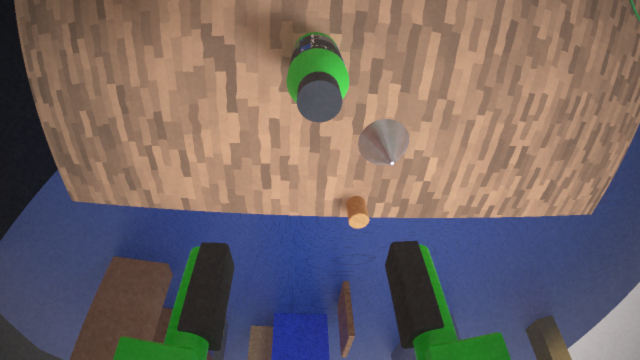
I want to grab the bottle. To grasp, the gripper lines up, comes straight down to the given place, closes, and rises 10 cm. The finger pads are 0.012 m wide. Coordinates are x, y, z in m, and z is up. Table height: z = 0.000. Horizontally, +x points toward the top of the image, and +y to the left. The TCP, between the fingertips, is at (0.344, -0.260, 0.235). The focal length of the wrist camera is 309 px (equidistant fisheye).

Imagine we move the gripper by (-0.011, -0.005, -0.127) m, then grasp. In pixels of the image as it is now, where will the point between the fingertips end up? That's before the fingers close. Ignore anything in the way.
(316, 123)

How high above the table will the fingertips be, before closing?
0.108 m

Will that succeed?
No.

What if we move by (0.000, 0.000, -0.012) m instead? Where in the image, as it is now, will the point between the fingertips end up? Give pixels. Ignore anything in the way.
(309, 233)

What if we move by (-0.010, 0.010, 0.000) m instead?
(284, 272)
